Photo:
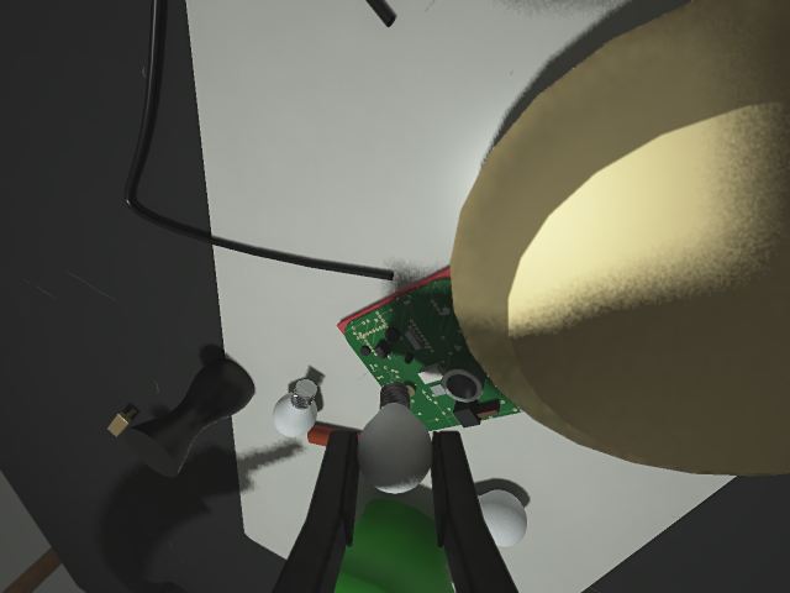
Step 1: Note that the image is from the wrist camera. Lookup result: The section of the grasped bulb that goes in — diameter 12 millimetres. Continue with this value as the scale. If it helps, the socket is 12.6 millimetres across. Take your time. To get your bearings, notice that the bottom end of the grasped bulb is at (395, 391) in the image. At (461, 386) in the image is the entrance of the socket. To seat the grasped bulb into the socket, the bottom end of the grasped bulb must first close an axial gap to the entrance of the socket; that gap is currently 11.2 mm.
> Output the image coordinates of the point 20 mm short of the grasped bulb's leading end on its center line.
(395, 432)
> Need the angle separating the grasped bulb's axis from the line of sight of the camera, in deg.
44
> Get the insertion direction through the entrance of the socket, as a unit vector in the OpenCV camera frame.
[0.35, -0.47, 0.81]
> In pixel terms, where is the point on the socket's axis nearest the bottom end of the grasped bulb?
(455, 406)
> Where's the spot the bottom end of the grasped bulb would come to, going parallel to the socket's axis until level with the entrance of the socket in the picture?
(404, 373)
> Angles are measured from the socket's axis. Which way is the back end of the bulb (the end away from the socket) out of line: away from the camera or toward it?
Toward it
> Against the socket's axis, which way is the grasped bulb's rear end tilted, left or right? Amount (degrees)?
20 degrees right
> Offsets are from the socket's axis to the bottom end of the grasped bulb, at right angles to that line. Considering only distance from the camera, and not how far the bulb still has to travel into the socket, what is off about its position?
It is too far from the camera
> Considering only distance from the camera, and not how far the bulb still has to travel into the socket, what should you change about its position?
Move it closer to the camera
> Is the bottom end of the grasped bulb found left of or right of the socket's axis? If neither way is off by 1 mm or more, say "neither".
Left
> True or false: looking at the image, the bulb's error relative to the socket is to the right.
False
